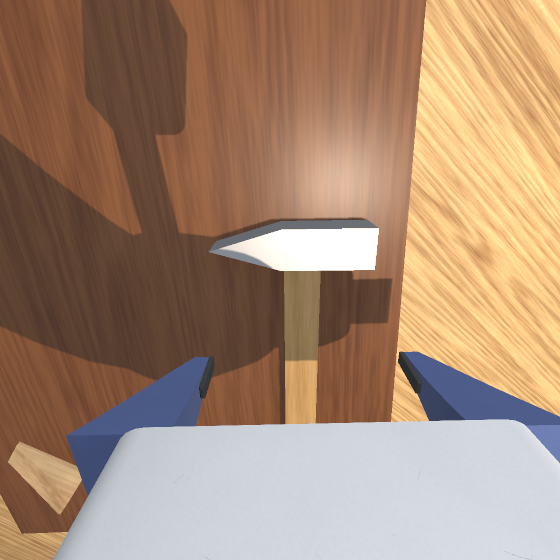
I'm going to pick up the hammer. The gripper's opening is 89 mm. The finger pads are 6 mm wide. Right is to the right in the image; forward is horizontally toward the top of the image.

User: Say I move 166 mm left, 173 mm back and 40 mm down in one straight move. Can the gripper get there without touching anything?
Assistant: Yes
